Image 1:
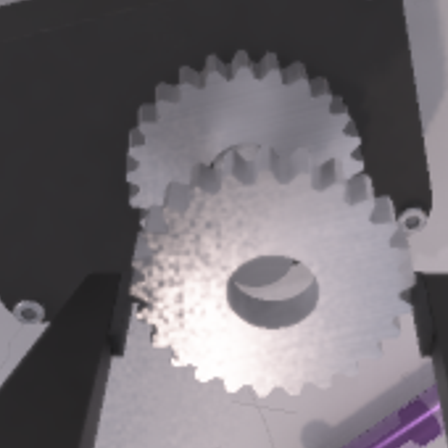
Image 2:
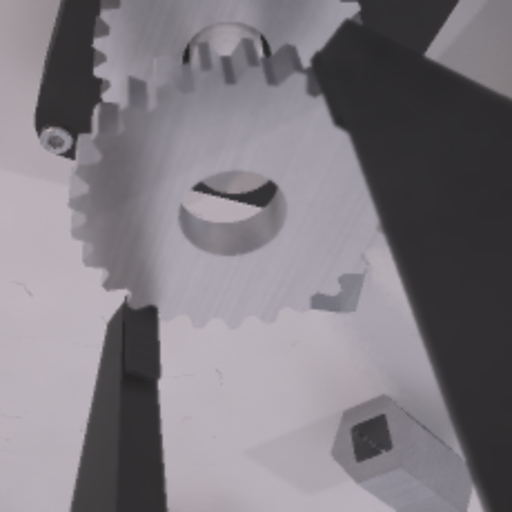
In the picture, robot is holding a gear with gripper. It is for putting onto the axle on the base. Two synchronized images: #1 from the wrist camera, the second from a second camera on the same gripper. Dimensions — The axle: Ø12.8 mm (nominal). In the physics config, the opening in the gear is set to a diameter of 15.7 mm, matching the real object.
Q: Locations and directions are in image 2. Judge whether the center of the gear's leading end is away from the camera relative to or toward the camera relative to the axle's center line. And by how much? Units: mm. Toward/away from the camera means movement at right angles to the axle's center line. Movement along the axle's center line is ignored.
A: 1.9 mm away
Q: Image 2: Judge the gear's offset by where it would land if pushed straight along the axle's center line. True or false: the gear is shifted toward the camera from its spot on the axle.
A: False
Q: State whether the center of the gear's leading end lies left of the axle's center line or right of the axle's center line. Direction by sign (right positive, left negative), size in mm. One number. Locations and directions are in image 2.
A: -1.6
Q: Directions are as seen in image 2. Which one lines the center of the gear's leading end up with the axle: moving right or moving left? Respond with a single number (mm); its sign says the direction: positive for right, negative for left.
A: 1.6
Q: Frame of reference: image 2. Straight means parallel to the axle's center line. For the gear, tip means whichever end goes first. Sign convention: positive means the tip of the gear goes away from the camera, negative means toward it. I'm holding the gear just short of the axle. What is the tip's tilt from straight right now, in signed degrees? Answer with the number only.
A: 5
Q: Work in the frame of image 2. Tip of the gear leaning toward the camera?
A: No
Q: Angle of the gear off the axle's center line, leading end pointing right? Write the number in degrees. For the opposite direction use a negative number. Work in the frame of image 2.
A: -3
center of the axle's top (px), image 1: (257, 257)
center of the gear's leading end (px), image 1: (272, 265)
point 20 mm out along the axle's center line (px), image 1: (267, 330)
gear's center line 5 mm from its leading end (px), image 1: (272, 282)
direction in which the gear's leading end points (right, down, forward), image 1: [0.00, -0.58, 0.82]
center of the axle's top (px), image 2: (236, 162)
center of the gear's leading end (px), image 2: (227, 182)
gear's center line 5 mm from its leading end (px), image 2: (230, 202)
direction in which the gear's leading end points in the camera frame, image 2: [0.00, -0.64, 0.77]
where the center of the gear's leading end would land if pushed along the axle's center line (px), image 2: (226, 172)
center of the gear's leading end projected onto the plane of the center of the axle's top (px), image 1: (271, 257)
